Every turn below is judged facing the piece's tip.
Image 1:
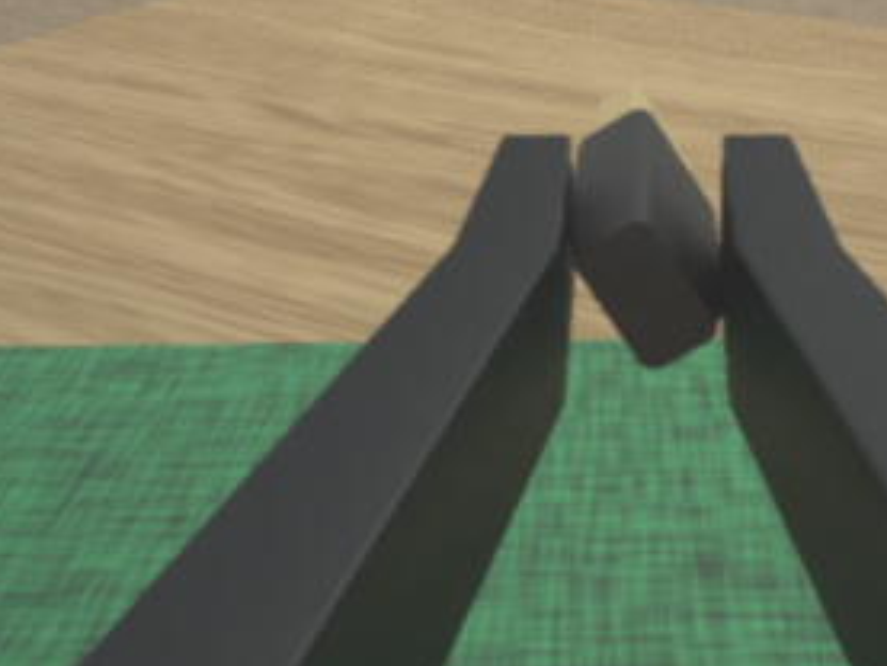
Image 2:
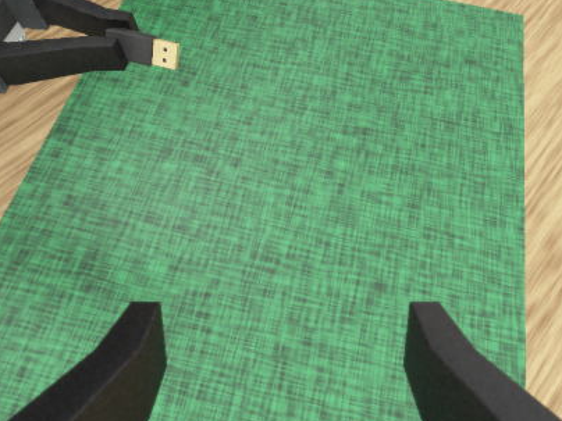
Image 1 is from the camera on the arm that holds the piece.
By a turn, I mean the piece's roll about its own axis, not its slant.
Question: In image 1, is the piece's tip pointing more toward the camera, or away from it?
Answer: Away
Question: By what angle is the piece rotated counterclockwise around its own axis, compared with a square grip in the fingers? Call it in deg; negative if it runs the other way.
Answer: -32
